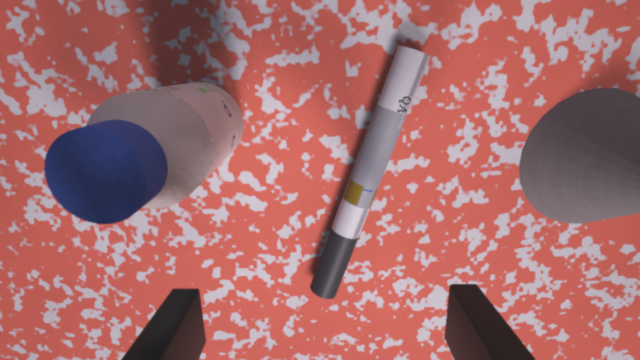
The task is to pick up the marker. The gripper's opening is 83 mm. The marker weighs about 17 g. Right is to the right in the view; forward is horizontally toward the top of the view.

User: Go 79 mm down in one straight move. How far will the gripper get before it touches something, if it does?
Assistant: All the way
